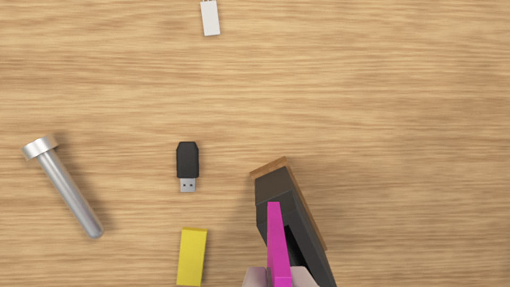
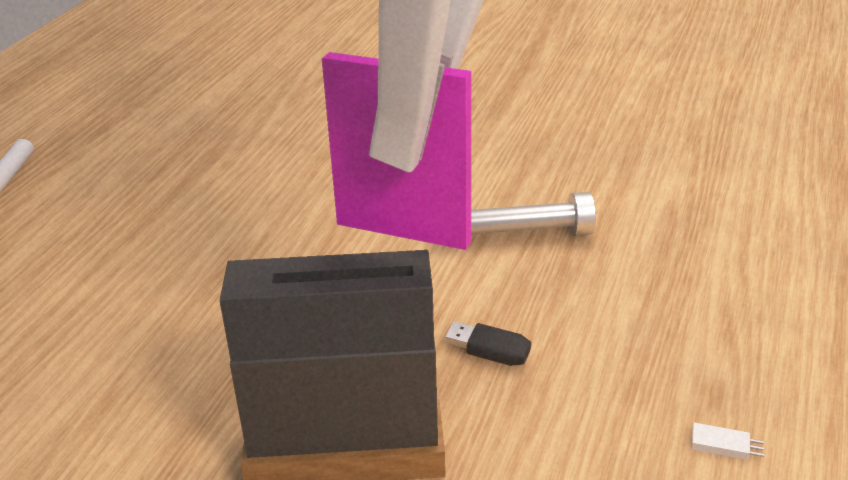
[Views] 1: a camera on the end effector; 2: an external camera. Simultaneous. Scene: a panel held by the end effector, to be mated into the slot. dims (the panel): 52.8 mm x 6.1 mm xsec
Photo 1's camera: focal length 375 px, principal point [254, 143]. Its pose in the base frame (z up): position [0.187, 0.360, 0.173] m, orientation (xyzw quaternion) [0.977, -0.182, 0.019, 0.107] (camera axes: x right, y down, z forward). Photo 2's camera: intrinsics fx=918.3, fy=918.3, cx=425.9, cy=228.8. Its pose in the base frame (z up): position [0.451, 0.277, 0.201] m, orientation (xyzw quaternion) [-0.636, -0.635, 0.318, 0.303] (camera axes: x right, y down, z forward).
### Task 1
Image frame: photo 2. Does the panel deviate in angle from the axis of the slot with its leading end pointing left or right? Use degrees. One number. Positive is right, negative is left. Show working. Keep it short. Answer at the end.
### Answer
Leading end at [402, 233]
20 mm back along its center line: [400, 188]
If it were straight, that would be at [400, 188]
The difference has a component of 0.0 px right
At about 2.71 px/mm, that's 0.0 / 2.71 = 0.0 mm
Its rear end leans asin(0.0 / 20) = 0° that way
Final answer: 0
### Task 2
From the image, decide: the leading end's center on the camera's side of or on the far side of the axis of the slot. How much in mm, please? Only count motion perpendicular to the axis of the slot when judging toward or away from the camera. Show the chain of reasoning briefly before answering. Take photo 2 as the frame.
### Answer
Photo 2: leading end at [402, 233], slot at [343, 274]
Photo 1: leading end at [272, 247], slot at [301, 264]
Let g be the gap along the axis, d the offset away from photo 2's camera, and s the offset to the right in photo 2
s ≈ 23.7 mm
In photo 2 it looks 13.4 mm out along the axis: 0.81 g + 0.58 d - 0.02 s = 13.4
In photo 1 it looks -13.2 mm across the axis (right is positive): -0.97 d - 0.23 s = -13.2
Solving: g = 11.4 mm, d = 8.0 mm
Final answer: Far side, 8.0 mm
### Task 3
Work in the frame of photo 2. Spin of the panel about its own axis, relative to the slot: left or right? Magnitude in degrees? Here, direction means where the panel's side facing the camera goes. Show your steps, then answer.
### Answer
Across its leading end, its midline runs from [340, 221] to [468, 246]
Matched to the slot, that would run from [333, 237] to [472, 229]
So it's rolled about 25° left
Final answer: Left, 25°
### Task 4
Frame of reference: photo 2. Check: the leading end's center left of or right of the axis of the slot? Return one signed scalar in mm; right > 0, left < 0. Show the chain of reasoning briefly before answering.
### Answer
Leading end at [402, 233], slot at [343, 274]
Gap along the axis ≈ 11.5 mm
Pushed straight in, it lands at [404, 257]
Its miss has a component of 62.0 px right
Scale that way ≈ 2.61 px/mm
Offset = 62.0 / 2.61 = 23.8 mm
Final answer: 23.8
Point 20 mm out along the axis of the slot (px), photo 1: [306, 284]
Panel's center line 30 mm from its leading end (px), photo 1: [275, 279]
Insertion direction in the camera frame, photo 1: [0.00, -0.24, 0.97]
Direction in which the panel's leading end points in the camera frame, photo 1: [0.00, -0.24, 0.97]
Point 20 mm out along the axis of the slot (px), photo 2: [339, 230]
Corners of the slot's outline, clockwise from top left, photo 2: [273, 273], [412, 265], [413, 275], [271, 283]
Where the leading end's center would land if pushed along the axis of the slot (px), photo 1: [271, 237]
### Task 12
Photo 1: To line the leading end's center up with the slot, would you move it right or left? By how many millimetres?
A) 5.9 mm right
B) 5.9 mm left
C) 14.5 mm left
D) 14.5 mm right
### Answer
D
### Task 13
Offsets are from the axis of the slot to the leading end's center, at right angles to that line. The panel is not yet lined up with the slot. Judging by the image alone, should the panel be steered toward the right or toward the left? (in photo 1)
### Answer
Toward the right
